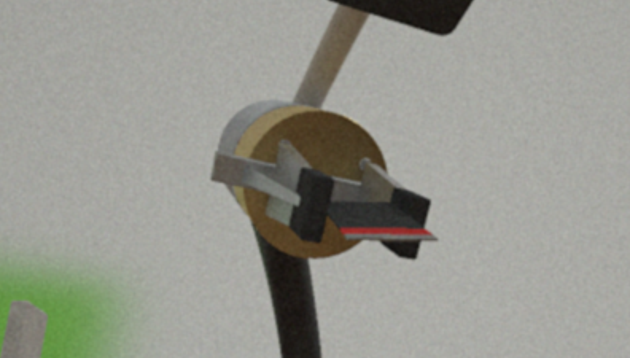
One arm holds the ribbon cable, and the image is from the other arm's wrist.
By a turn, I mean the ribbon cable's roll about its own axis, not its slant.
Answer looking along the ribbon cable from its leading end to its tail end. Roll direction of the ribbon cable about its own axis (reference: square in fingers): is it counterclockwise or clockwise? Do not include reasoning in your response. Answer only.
Counterclockwise

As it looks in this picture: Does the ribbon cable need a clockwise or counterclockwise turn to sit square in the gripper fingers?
Clockwise

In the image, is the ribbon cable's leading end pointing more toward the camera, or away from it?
Toward

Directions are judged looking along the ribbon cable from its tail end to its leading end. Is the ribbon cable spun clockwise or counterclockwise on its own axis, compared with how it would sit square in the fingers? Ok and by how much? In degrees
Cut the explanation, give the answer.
10 degrees clockwise
